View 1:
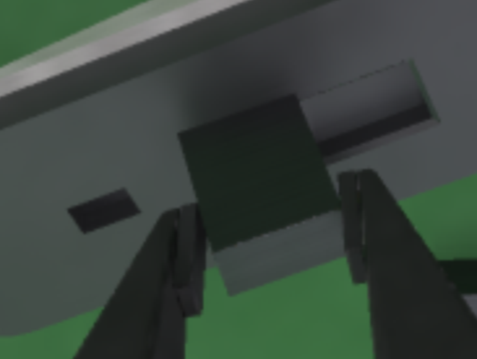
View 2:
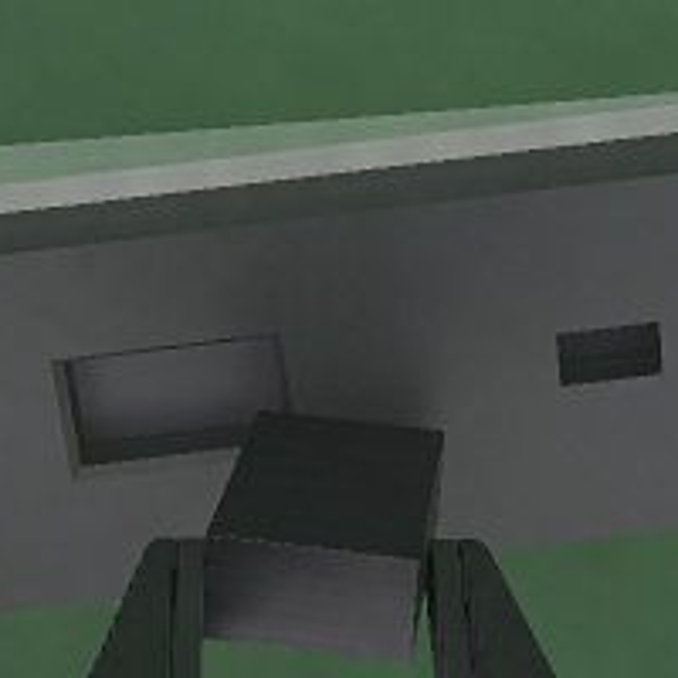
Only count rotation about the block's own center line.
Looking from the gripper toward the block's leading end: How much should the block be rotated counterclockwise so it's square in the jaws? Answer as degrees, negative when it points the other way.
0.8

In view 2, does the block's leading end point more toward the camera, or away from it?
away

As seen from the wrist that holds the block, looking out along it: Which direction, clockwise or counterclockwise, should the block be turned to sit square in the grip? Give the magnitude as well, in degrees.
counterclockwise, 0.8 degrees
